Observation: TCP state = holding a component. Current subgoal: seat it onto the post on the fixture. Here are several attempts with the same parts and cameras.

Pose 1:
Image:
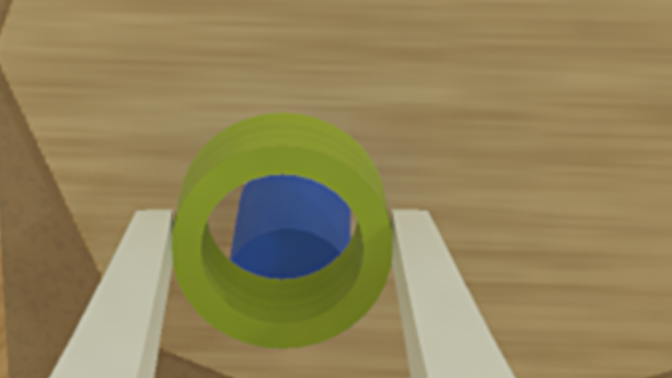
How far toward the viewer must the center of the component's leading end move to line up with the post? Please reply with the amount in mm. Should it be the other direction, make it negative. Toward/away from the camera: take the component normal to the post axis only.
-12.5
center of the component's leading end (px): [282, 210]

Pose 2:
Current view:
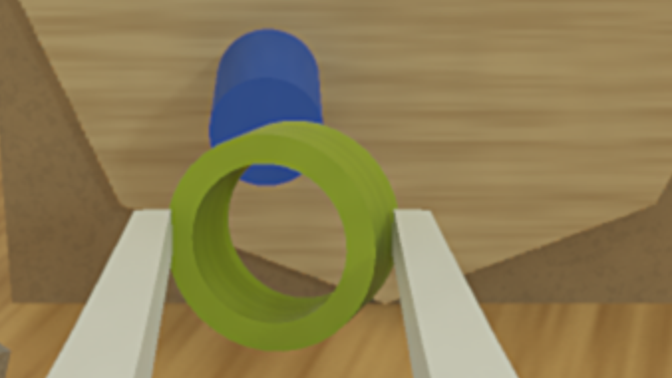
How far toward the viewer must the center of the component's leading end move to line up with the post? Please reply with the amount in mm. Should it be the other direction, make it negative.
1.4
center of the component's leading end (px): [299, 223]

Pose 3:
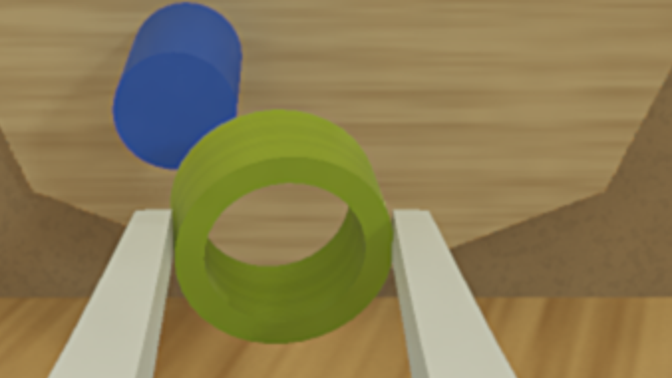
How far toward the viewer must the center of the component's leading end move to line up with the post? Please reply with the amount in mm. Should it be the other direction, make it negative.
4.6
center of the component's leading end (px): [273, 201]
